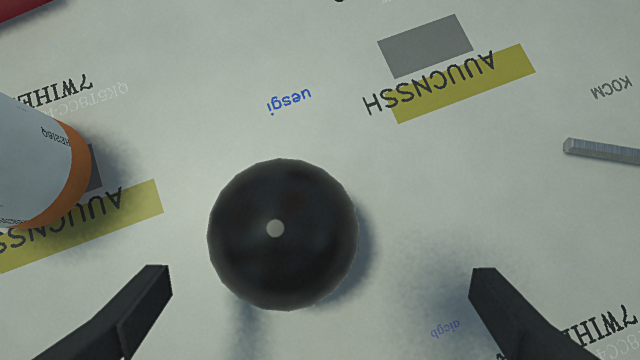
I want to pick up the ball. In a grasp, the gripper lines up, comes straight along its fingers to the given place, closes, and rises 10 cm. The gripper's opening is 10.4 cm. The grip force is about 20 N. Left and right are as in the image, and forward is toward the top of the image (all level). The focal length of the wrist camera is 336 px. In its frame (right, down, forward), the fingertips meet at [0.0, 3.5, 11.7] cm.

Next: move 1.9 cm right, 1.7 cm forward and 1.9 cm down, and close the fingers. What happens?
A finger hits the ball on the way in.

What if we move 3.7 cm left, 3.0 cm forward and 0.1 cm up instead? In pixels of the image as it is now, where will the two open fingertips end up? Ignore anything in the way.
[76, 194] and [362, 197]

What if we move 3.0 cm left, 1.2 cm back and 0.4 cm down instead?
[85, 315] and [381, 317]

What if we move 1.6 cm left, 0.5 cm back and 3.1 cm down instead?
[165, 285] and [403, 287]

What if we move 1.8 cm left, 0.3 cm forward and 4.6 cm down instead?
[174, 264] and [389, 266]

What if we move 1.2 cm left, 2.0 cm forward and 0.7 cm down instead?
[152, 224] and [424, 227]

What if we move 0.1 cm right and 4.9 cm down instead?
[216, 270] and [427, 272]

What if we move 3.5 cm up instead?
[109, 293] and [531, 297]
